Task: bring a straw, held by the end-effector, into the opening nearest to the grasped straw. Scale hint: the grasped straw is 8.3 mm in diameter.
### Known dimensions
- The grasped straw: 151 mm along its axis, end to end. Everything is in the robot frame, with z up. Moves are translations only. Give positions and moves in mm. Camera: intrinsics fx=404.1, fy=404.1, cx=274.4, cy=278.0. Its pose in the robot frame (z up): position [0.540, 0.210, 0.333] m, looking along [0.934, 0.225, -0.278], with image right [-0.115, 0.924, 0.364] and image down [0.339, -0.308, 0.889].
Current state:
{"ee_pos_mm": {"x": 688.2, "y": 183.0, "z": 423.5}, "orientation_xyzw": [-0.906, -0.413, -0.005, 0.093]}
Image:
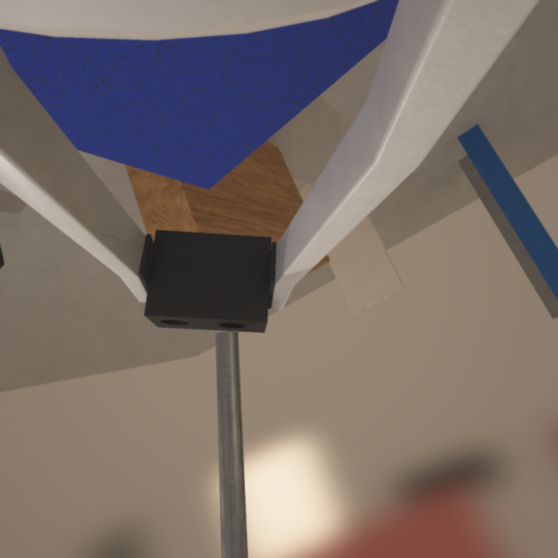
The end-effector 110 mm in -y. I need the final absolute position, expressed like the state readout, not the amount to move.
{"x": 688.2, "y": 73.0, "z": 423.5}
